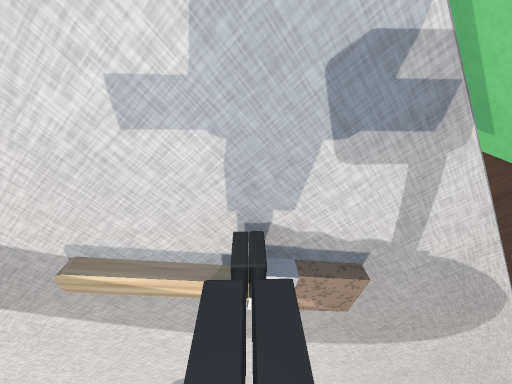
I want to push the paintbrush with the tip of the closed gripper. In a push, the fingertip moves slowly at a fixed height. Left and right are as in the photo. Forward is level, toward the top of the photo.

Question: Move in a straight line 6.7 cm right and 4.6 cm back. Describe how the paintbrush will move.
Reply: It slides, and turns clockwise by about 15° (seen from above).
